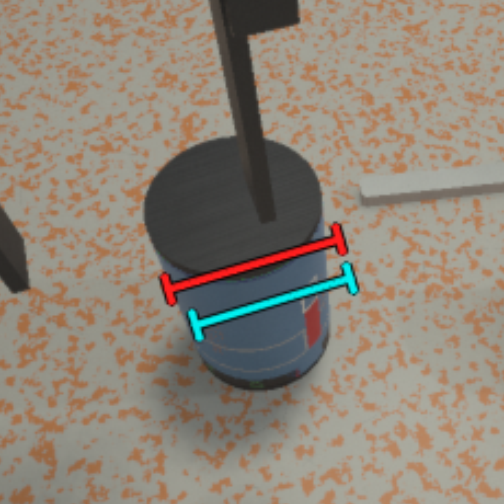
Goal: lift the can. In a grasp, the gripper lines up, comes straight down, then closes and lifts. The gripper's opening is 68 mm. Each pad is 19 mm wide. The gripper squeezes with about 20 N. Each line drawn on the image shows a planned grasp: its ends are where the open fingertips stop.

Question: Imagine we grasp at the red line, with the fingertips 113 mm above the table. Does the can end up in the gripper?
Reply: No.
